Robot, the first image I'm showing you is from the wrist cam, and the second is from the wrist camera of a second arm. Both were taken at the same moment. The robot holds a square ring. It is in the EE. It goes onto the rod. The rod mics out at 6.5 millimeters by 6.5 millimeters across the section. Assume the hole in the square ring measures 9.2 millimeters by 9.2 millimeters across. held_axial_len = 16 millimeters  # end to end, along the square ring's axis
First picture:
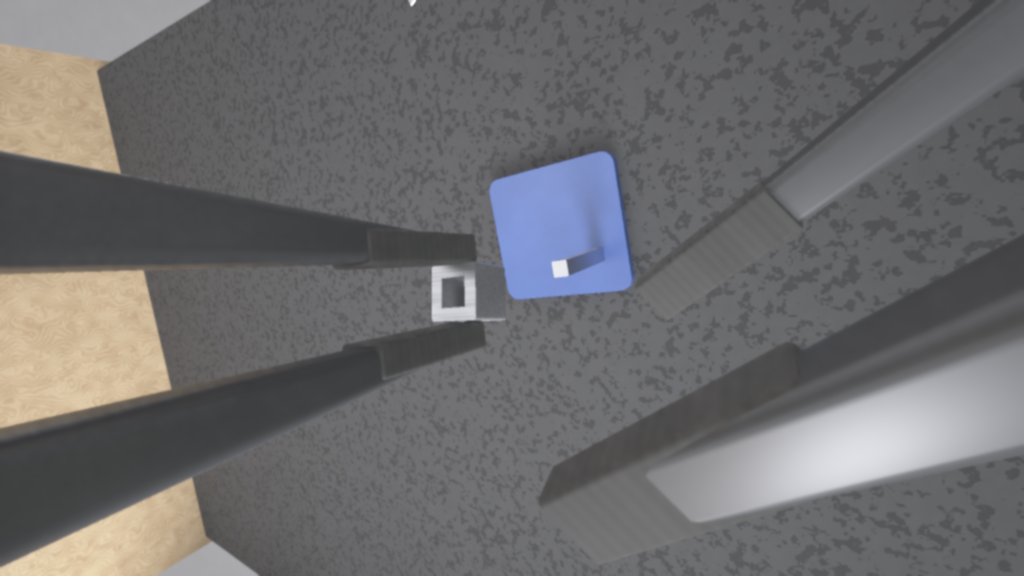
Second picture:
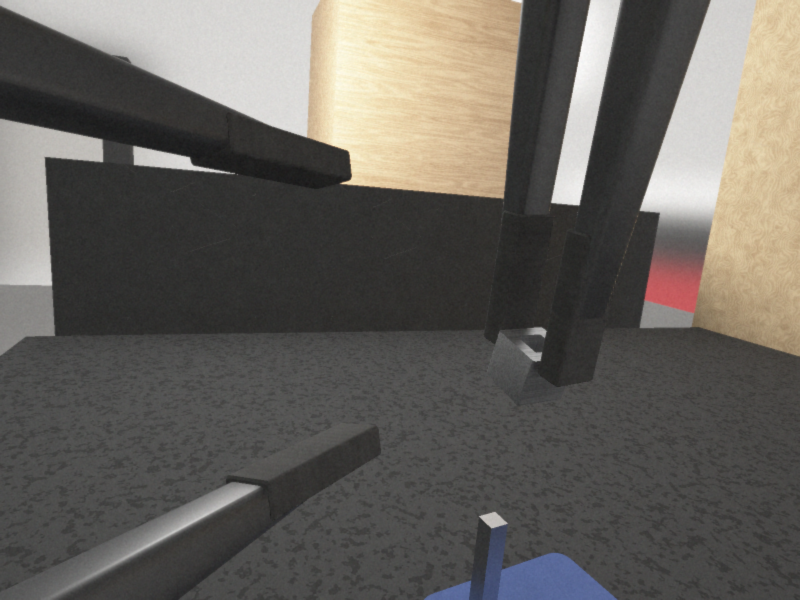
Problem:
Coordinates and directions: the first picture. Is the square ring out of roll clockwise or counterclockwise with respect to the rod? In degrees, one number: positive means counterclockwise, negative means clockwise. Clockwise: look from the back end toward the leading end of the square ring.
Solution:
-1
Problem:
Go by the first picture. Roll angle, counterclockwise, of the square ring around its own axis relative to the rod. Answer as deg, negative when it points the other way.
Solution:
-1
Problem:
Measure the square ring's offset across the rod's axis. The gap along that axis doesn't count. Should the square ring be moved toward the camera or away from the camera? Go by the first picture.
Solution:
toward the camera
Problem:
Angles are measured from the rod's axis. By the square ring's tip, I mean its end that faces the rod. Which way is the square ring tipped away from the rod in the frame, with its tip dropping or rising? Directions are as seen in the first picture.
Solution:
dropping
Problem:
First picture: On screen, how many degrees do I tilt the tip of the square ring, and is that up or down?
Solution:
15°, up
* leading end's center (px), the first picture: (484,294)
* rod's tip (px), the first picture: (560,268)
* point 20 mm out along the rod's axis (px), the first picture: (535,278)
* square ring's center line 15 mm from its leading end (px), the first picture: (454,292)
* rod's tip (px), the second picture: (493,519)
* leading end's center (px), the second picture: (522,386)
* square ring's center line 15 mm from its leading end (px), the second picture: (537,345)
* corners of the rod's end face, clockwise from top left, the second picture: (479,516), (495,511), (507,523), (491,528)
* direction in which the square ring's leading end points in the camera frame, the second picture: [-0.19, 0.89, 0.42]
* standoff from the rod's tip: 44.9 mm
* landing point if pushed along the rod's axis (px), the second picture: (505,515)
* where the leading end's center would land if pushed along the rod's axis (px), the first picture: (548,271)
